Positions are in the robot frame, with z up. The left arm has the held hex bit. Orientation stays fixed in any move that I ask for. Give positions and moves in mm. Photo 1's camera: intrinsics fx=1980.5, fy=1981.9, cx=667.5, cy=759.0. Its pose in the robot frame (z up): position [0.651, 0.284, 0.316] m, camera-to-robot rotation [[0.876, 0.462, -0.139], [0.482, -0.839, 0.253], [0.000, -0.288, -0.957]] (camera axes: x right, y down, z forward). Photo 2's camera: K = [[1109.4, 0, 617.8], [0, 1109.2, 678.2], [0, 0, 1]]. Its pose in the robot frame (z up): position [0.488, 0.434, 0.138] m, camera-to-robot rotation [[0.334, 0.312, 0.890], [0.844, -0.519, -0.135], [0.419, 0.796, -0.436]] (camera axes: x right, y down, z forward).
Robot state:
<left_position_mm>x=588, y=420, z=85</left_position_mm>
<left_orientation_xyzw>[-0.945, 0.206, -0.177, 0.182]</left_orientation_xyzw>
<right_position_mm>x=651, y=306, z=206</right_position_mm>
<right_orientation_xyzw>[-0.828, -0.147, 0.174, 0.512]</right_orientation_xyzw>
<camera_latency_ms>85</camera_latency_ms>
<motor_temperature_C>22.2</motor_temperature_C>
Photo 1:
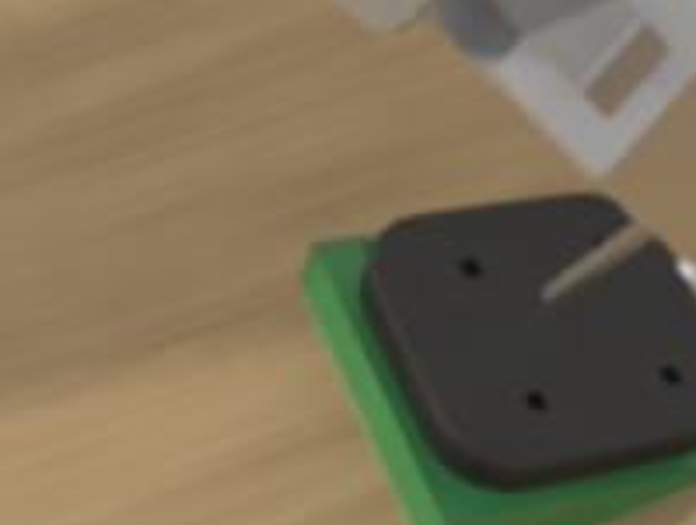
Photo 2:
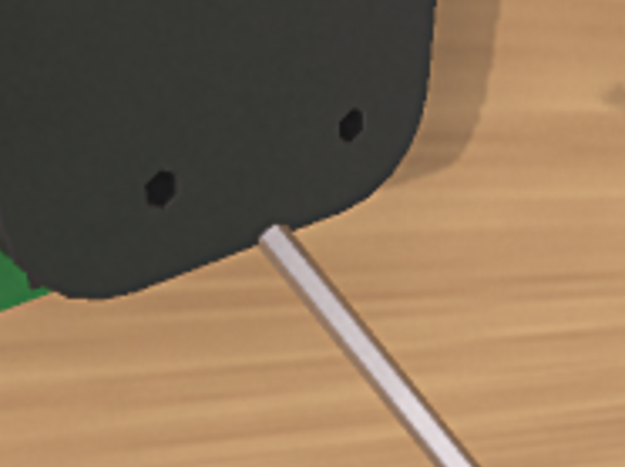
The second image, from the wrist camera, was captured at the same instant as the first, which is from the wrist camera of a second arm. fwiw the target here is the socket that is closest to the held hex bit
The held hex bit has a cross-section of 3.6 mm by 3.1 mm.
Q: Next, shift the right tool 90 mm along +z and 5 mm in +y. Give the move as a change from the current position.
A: x=0, y=5, z=90
